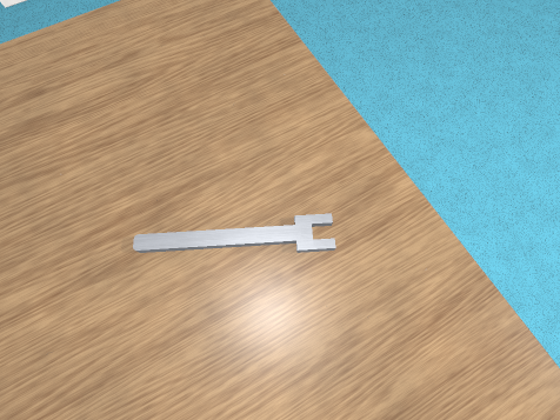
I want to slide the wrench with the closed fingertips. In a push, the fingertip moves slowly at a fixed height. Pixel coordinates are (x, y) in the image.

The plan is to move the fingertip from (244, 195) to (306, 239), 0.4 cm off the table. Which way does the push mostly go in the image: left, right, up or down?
right

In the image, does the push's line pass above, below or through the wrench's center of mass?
Above it

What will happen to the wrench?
It slides, and turns clockwise by about 15° (seen from above).
